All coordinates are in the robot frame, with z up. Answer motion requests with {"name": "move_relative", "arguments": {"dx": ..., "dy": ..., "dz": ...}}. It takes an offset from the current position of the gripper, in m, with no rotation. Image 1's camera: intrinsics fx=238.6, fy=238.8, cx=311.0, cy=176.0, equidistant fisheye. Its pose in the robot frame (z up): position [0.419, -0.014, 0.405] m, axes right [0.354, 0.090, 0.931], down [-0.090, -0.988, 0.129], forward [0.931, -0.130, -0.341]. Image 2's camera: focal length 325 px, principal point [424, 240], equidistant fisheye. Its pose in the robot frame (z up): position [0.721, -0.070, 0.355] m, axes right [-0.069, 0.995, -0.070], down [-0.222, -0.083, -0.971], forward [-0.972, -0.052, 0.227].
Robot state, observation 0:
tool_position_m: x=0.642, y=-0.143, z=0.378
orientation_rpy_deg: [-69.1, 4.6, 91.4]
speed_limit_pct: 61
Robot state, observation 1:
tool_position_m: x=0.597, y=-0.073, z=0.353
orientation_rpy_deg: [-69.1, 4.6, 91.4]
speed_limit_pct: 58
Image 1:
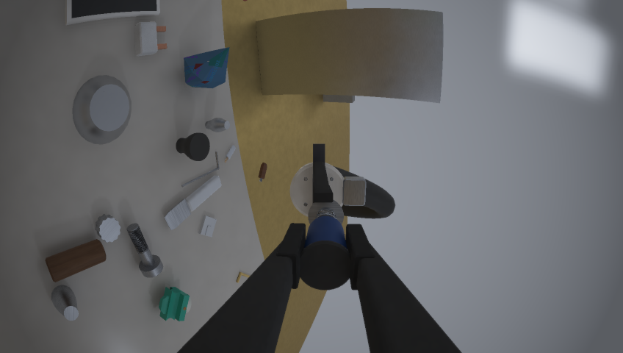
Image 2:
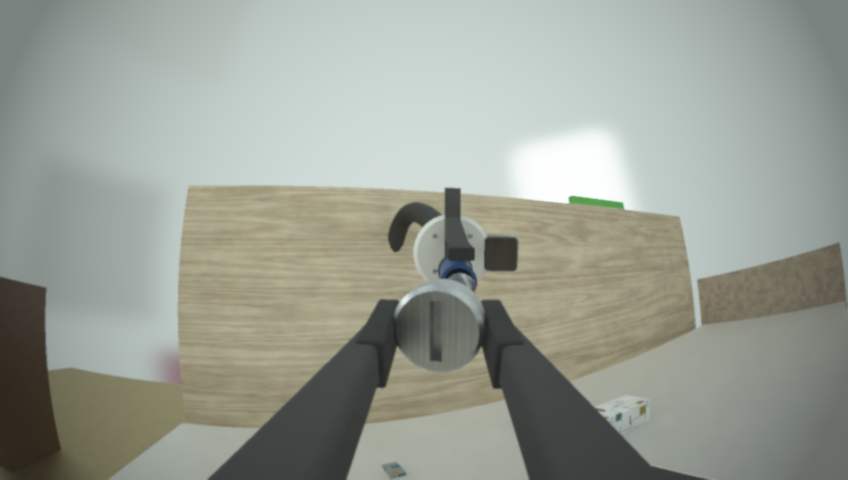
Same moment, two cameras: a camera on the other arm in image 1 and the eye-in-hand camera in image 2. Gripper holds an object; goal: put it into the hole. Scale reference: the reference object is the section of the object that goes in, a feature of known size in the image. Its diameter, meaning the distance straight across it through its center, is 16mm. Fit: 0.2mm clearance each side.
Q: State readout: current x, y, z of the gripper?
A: x=0.597, y=-0.073, z=0.353
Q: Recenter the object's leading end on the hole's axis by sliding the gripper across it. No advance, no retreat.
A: {"name": "move_relative", "arguments": {"dx": 0.000, "dy": 0.000, "dz": 0.000}}
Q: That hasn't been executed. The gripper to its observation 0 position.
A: {"name": "move_relative", "arguments": {"dx": 0.045, "dy": -0.070, "dz": 0.025}}
